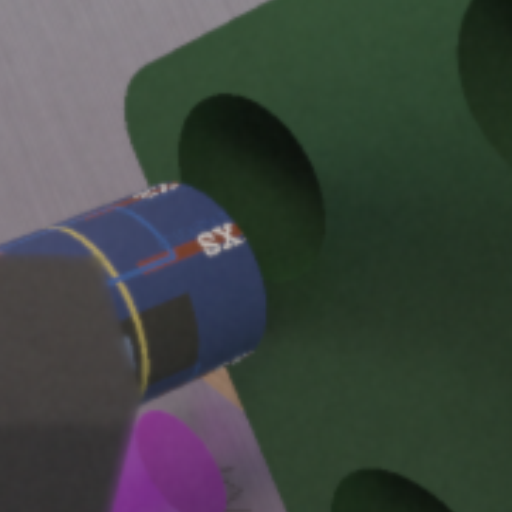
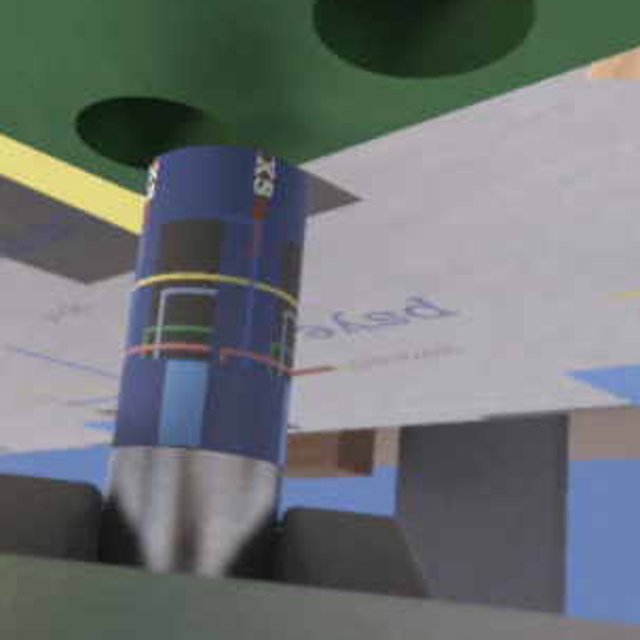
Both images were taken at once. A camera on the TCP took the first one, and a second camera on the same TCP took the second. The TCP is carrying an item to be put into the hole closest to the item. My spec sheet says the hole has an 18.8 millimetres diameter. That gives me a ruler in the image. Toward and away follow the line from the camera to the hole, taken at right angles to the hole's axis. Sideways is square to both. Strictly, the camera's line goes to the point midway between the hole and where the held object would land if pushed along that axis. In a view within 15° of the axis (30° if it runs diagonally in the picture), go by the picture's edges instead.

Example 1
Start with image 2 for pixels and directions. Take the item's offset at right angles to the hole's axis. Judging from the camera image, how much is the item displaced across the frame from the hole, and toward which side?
8.9 mm toward the right

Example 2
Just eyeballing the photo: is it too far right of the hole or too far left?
It's too far right.
